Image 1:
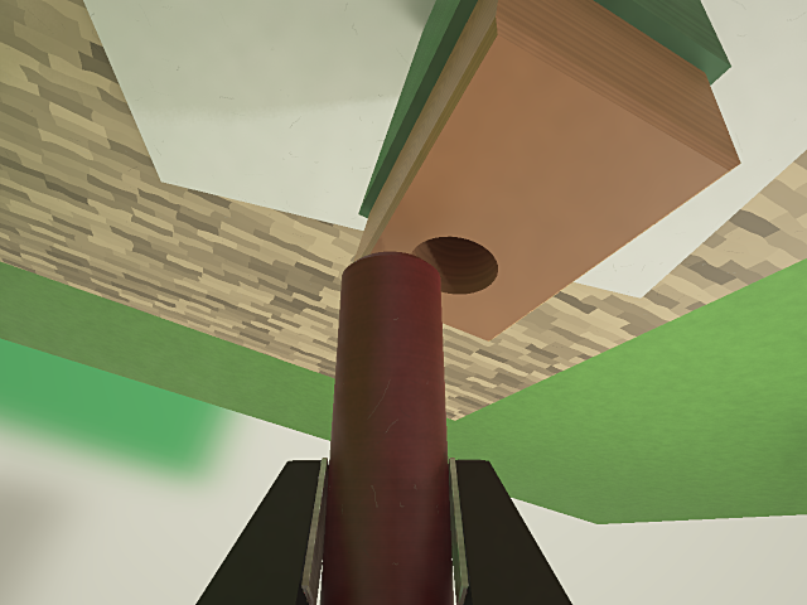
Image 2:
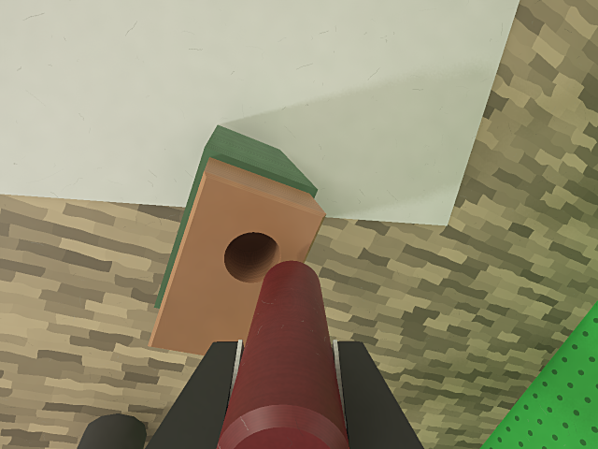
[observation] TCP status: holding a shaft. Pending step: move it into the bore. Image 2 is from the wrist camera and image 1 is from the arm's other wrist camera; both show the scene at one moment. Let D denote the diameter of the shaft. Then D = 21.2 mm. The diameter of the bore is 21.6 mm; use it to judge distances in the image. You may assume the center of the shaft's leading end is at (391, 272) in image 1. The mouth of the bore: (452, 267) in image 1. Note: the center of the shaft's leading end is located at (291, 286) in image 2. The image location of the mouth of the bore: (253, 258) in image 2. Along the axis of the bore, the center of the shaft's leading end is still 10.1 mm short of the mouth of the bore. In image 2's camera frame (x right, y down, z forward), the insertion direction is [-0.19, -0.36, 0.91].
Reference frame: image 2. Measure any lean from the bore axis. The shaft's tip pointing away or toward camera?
away

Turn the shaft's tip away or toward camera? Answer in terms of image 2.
toward

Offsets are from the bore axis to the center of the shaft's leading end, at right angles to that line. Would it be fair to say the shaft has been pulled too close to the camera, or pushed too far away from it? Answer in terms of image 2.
pushed
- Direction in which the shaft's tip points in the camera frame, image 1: [0.00, -0.91, 0.42]
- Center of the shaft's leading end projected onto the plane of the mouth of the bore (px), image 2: (287, 272)
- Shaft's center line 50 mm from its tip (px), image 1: (388, 531)
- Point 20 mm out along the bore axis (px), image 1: (441, 338)
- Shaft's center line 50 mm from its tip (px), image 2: (286, 379)

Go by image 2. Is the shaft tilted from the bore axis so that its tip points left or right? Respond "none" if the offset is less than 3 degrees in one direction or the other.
Right
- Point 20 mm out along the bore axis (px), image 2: (256, 286)
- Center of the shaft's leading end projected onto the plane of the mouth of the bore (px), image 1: (400, 238)

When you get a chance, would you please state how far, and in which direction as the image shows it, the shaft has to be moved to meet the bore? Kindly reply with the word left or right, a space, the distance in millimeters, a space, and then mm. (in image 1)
right 13.6 mm

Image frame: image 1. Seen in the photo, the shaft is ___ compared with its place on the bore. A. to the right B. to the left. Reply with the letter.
B

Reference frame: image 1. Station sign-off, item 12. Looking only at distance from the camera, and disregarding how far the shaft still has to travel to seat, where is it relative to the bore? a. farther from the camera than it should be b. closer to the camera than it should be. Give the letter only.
b
